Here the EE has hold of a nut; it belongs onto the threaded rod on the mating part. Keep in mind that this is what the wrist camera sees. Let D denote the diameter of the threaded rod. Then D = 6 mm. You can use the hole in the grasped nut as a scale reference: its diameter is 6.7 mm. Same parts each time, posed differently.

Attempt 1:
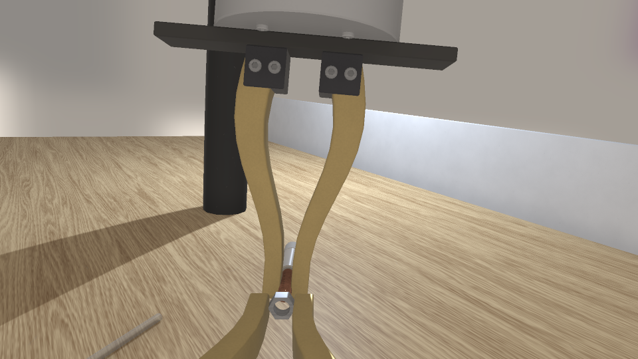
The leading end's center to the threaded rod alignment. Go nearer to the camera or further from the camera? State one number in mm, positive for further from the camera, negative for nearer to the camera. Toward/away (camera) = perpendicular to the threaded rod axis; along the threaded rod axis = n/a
0.0

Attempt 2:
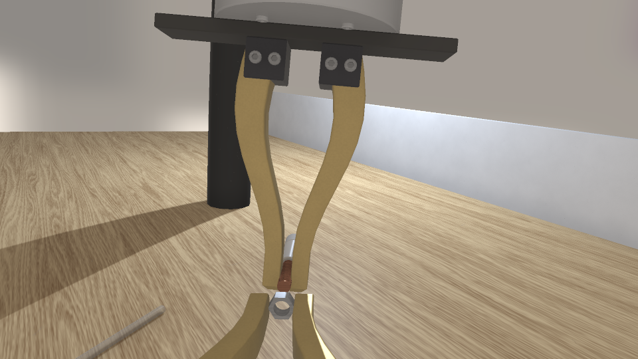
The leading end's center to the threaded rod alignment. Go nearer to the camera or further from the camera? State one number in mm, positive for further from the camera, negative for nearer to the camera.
-3.1

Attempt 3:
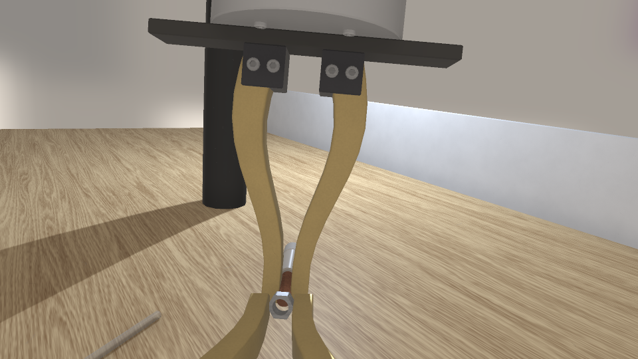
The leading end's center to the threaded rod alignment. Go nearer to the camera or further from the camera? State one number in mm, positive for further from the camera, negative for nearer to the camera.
-0.3
